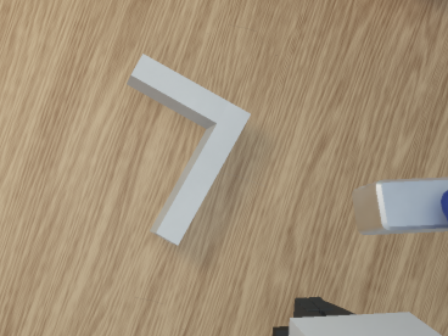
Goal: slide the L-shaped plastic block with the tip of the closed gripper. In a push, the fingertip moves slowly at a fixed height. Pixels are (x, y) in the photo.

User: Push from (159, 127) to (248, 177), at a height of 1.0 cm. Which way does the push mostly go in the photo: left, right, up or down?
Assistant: right

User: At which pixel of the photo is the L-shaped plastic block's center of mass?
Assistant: (189, 141)

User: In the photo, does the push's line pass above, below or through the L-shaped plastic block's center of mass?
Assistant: Through it

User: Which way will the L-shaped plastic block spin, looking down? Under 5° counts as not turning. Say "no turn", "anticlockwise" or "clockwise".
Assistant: no turn
